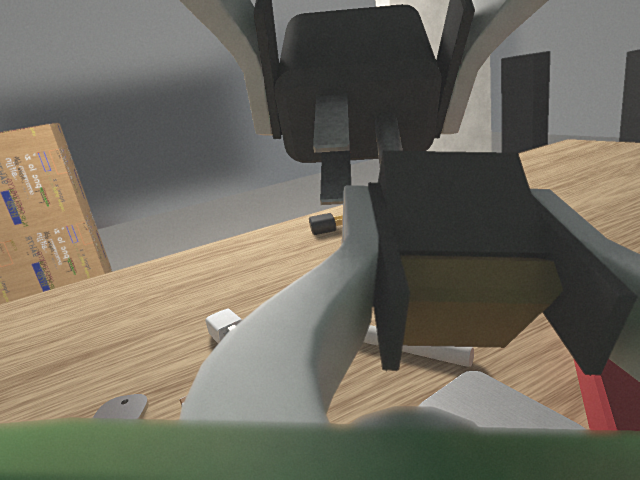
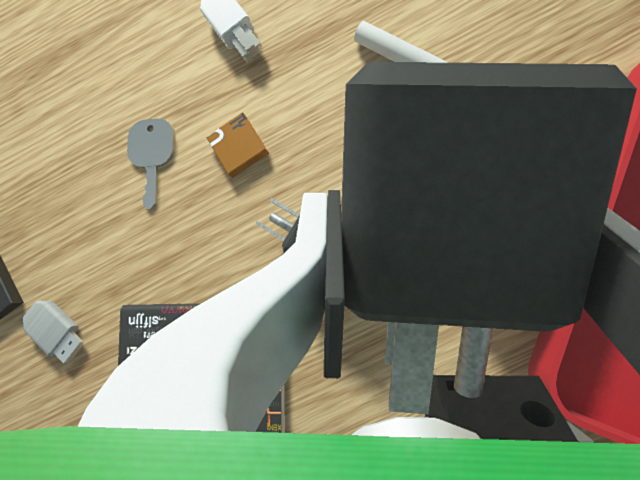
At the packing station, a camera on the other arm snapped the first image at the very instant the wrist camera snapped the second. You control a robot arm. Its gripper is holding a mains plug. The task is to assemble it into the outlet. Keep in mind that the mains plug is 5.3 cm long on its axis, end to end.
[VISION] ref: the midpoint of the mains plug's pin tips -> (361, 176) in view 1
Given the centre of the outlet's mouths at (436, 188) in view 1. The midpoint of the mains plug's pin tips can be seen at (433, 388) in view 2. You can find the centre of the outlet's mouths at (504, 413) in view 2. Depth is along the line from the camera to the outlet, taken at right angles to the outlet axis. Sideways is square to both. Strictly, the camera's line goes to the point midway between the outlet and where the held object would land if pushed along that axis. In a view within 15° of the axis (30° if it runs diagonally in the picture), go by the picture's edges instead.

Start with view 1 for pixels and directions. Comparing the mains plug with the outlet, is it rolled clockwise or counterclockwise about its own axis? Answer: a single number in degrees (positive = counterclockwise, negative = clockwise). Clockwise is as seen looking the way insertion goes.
-5.6

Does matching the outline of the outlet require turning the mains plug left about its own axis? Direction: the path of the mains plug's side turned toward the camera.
No

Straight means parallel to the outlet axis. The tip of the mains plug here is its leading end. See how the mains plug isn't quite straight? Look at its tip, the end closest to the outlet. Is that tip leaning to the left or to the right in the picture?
Right

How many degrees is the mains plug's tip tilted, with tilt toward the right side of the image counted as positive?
1.9°

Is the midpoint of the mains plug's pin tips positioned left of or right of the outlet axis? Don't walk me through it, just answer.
Left

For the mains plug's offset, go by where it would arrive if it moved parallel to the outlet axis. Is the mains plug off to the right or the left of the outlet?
It's off to the left.

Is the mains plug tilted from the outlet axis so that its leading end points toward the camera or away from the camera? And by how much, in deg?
Toward, 9.0 degrees

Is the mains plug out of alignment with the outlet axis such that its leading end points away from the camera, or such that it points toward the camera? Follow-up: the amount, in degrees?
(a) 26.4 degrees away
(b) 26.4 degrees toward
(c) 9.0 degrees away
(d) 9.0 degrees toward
d
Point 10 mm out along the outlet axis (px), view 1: (429, 148)
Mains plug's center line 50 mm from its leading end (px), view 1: (353, 56)
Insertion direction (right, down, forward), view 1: [-0.02, 0.83, -0.55]
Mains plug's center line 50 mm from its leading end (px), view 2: (470, 89)
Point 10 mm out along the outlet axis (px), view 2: (517, 372)
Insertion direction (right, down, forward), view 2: [-0.01, 0.88, 0.48]
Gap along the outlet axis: 4.2 mm
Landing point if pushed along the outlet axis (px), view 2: (430, 404)
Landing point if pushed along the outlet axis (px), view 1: (362, 193)

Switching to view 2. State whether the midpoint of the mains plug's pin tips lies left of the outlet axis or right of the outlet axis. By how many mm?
Left, 12.2 mm

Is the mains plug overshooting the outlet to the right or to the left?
left

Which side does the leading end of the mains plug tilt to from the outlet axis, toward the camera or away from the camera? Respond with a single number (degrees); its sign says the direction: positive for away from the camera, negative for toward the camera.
-8.2

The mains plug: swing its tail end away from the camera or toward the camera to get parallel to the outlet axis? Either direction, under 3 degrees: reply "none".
Toward
